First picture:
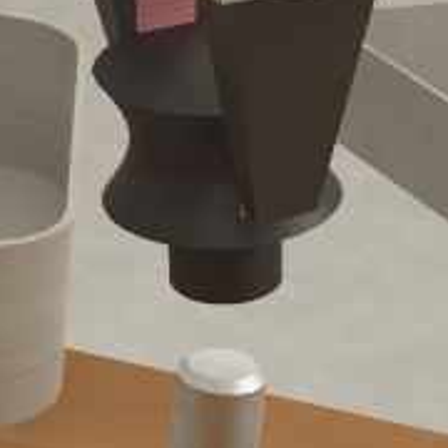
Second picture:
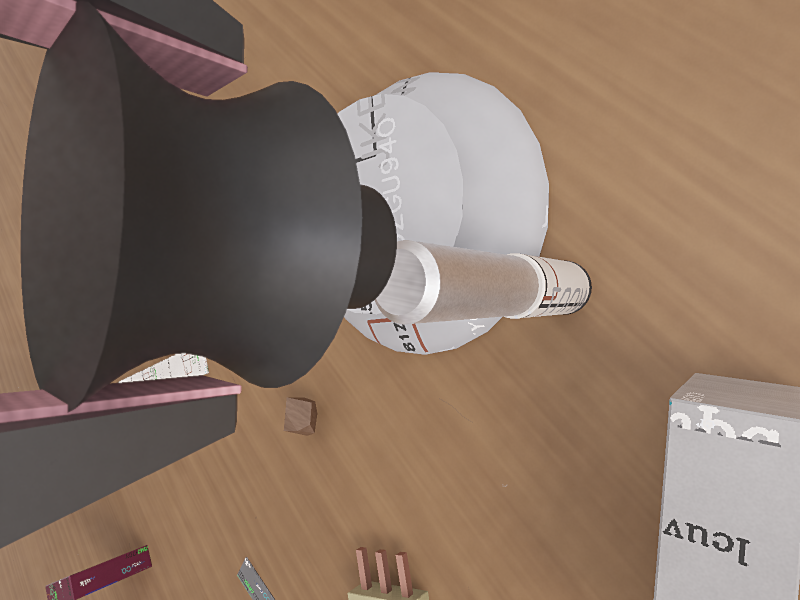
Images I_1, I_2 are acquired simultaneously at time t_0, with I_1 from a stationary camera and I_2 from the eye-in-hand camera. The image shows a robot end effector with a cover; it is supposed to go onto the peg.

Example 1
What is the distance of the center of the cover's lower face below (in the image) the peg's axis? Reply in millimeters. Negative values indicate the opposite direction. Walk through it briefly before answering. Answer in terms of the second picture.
Leading end at (354, 247), peg at (398, 282)
Gap along the axis ≈ 15.8 mm
Pushed straight on, it lands at (405, 253)
Its miss has a component of 29.4 px toward the top of the picture
Scale that way ≈ 4.84 px/mm
Offset = 29.4 / 4.84 = 6.1 mm
Answer: -6.1
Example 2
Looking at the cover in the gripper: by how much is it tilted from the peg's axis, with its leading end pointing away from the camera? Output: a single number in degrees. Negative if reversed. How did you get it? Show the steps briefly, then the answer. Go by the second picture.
If it were straight, the cover would be seen about 42° from end-on
It's seen about 50° from end-on
Its back end leans 50 - 42 = 8° further from the camera, so its leading end points nearer to the camera
Answer: -8
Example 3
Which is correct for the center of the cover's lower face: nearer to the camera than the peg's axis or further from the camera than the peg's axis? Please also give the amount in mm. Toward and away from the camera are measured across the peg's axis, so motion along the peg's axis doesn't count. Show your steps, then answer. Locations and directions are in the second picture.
The second picture: leading end at (354, 247), peg at (398, 282)
The first picture: leading end at (226, 278), peg at (223, 364)
Let g be the gap along the axis, d the offset away from the second picture's camera, and s the offset downward in the second picture
s ≈ -6.1 mm
In the second picture it looks 8.1 mm out along the axis: 0.6 g + 0.8 d + 0.04 s = 8.1
In the first picture it looks 16.9 mm out along the axis: 0.89 g - 0.19 d - 0.42 s = 16.9
Solving: g = 15.8 mm, d = -1.4 mm
Answer: nearer, 1.4 mm
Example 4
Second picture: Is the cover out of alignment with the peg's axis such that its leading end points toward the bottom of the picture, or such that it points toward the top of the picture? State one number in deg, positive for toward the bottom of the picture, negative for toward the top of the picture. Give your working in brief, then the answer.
Leading end at (354, 247)
30 mm back along its center line: (189, 228)
If it were straight, that would be at (205, 230)
The difference has a component of 2.0 px toward the top of the picture
At about 7.38 px/mm, that's 2.0 / 7.38 = 0.3 mm
Its back end leans asin(0.3 / 30) = 1° that way, so its leading end points toward the bottom of the picture
Answer: +1
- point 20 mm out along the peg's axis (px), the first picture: (233, 273)
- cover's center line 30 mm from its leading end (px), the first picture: (220, 139)
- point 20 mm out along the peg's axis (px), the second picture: (330, 279)
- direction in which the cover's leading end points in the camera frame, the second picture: [0.70, 0.01, 0.71]
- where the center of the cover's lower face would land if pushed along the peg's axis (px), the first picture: (218, 349)
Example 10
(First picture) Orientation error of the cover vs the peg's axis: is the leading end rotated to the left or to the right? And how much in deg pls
right, 8°
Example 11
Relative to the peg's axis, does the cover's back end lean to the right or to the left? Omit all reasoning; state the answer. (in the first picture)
left
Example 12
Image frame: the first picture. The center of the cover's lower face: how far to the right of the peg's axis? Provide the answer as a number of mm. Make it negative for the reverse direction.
-1.2
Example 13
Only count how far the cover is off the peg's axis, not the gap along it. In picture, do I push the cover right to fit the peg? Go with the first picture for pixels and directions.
Yes
